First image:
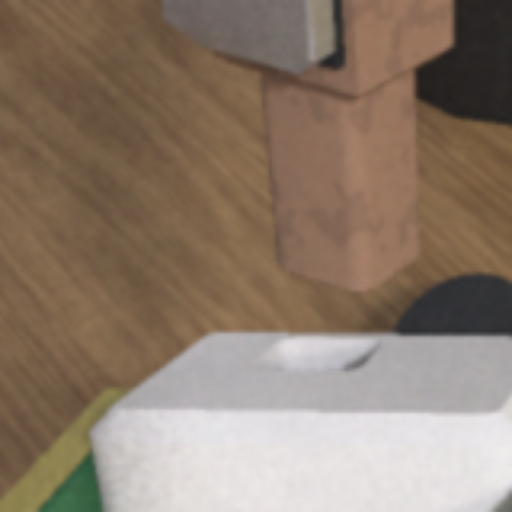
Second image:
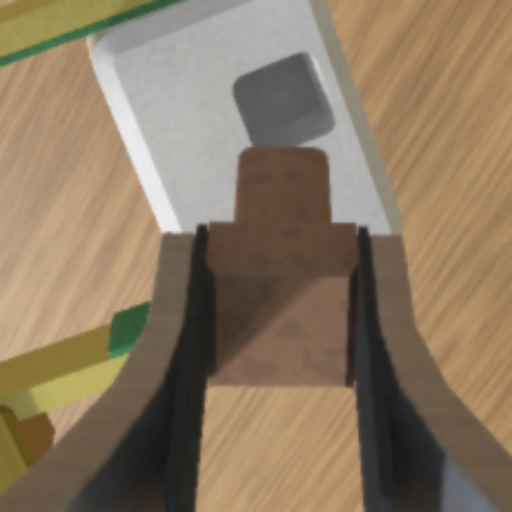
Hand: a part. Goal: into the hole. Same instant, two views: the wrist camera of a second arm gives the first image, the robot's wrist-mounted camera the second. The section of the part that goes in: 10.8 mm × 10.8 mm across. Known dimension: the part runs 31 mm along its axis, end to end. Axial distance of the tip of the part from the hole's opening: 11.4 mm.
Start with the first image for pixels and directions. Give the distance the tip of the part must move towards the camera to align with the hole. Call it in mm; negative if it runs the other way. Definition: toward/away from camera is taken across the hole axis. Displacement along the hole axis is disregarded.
-6.4

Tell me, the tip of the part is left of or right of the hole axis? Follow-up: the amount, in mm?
4.1 mm right

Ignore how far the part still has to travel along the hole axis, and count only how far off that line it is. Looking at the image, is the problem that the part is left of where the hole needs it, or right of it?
It's right of it.

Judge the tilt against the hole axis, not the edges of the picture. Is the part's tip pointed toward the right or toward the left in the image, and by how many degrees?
Toward the left, 2°

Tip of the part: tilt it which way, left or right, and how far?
2° to the right

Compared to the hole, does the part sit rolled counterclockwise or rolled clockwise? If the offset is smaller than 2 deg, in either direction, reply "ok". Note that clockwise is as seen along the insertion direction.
clockwise

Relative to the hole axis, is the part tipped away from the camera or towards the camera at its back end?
towards
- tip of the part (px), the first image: (350, 260)
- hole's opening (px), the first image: (318, 354)
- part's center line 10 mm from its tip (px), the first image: (344, 169)
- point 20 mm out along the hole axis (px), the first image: (297, 165)
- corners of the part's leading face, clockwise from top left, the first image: (270, 267), (336, 225), (427, 253), (364, 297)
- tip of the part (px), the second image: (283, 186)
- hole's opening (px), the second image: (284, 105)
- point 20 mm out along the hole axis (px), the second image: (318, 146)
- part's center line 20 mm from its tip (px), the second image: (282, 273)
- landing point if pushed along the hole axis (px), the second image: (266, 160)
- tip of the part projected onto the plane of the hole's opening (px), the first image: (361, 368)

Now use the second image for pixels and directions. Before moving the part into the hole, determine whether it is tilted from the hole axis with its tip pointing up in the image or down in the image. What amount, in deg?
11 deg up

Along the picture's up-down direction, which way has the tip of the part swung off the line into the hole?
Upward
